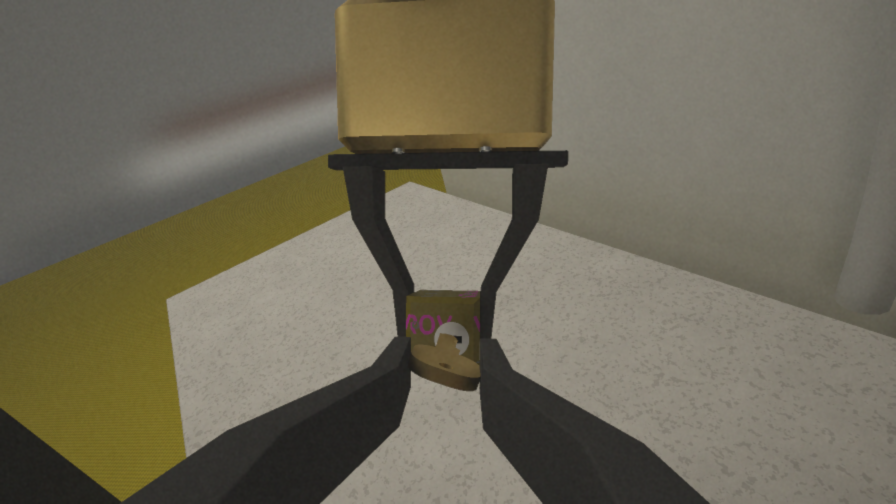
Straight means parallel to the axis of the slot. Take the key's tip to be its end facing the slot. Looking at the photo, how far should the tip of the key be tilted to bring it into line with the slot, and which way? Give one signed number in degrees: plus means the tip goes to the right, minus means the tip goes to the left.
4°
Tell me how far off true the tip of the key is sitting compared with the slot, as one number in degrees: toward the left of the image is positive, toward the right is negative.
4°
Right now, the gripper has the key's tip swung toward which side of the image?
Left
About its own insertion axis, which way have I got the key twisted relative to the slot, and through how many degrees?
Clockwise, through 17 degrees.
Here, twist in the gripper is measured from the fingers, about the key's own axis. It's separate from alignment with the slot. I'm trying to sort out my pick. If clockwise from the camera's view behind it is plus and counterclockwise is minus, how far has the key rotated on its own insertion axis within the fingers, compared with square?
17°
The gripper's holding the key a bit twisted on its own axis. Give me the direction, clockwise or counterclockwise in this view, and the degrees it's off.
Clockwise, 17°
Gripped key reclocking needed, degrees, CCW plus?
+17°
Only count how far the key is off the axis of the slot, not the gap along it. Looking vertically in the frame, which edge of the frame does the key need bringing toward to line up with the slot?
The bottom edge
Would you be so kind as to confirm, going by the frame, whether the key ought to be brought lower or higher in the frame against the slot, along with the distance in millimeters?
Lower, 3 mm
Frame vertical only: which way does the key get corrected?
Toward the bottom
